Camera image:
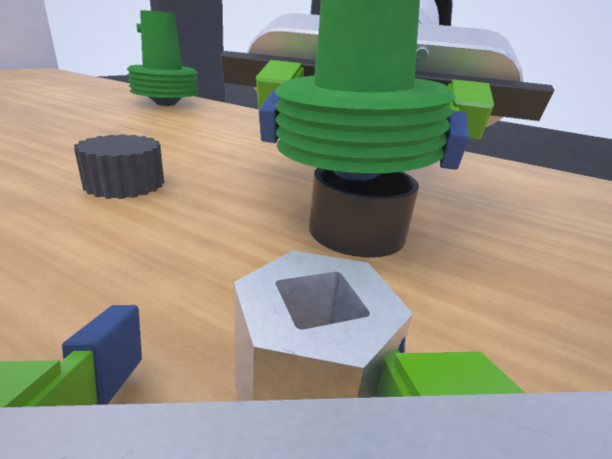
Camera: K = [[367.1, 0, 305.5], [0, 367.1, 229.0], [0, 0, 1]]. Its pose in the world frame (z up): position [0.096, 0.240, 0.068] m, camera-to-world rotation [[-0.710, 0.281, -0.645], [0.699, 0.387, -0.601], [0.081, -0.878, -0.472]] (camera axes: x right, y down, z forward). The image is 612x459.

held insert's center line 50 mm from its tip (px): (368, 14)
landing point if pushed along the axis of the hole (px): (355, 175)
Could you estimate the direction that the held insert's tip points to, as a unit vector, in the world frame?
[-0.07, 0.04, -1.00]
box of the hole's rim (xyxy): [321, 163, 411, 195]
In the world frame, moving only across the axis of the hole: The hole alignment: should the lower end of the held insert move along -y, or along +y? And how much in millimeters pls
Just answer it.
+y, 3.3 mm
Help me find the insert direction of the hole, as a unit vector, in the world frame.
[0.00, 0.00, -1.00]
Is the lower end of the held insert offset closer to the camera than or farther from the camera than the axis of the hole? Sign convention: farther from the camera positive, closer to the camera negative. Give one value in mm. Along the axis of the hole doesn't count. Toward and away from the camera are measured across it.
0.4
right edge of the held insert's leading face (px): (378, 173)
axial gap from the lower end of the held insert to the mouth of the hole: 1.3 mm
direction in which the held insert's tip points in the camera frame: [-0.01, 0.87, 0.49]
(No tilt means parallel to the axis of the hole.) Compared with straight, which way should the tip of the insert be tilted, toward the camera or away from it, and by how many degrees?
Toward the camera, 1.9°
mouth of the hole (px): (365, 177)
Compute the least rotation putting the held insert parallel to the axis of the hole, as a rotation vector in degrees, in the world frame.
[-2, -4, 0]
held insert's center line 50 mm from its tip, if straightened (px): (380, 15)
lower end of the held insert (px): (356, 172)
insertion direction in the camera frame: [-0.08, 0.88, 0.47]
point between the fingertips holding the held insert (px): (356, 139)
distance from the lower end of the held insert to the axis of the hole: 3.7 mm
